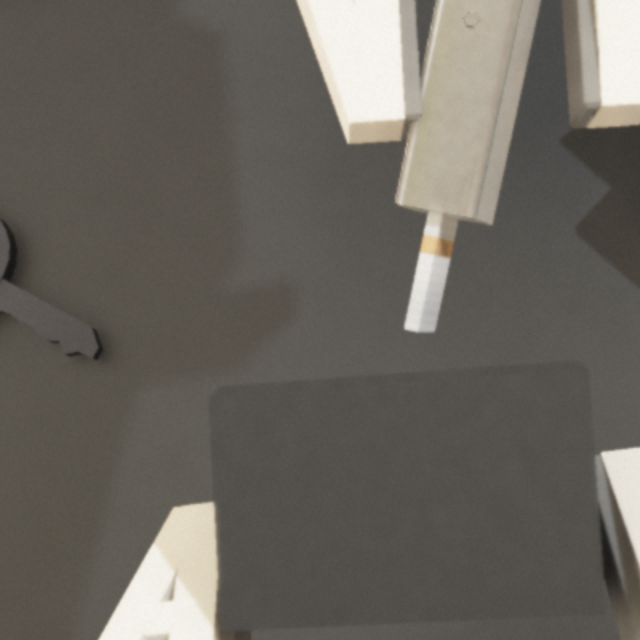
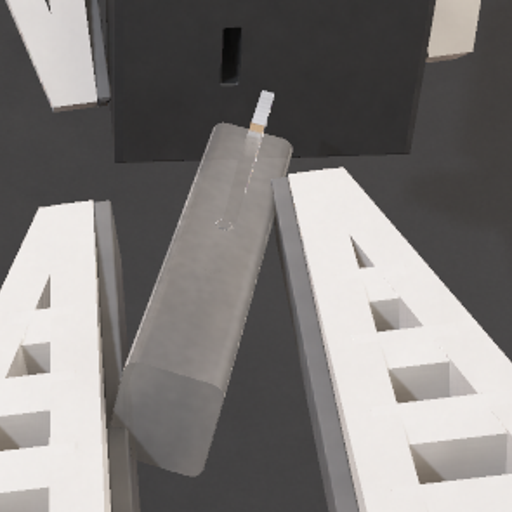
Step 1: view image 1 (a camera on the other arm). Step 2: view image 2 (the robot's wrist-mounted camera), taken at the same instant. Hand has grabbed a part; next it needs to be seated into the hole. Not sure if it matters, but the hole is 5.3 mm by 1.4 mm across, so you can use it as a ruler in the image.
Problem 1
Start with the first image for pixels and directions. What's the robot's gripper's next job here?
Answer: Swing the part's tail end 15 degrees left and 11 degrees away from the camera, pivoting on its tip. Turn it 9 degrees counterclockwise, as seen from its tail end. Move the part 0.19 cm right and 0.30 cm towards the camera. Then guide it straight in.
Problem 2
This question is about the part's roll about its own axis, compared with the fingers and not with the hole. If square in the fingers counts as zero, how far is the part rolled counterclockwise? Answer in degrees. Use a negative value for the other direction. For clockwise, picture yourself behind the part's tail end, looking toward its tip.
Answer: -19
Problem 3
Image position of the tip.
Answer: (419,330)
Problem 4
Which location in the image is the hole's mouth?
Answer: (450,380)
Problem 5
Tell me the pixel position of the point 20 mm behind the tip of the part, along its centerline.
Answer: (479,46)
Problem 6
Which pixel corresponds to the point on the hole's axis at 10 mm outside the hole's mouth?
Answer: (441,236)
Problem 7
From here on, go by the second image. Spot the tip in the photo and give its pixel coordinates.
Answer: (261,118)
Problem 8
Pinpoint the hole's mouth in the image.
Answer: (231,56)
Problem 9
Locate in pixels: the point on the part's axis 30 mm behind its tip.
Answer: (186,350)
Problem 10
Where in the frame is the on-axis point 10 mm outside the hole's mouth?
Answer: (245,139)
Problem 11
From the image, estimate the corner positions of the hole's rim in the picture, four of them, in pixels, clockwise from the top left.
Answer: (224,29), (241,28), (237,84), (220,84)
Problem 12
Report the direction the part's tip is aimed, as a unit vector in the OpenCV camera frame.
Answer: [0.26, -0.51, 0.82]
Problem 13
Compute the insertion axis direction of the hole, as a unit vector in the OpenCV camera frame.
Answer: [-0.02, -0.66, 0.75]
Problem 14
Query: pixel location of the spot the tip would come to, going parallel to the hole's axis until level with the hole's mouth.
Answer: (255,86)
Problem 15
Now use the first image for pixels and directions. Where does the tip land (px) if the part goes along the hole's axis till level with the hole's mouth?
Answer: (423,386)
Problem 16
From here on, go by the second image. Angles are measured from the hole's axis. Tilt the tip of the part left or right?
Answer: Left
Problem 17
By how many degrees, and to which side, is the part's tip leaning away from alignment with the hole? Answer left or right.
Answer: 14 degrees, right
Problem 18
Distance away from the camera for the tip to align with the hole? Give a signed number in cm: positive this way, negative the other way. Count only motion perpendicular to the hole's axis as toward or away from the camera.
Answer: -0.33
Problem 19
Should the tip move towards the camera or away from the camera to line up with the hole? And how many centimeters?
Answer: Towards, 0.33 cm
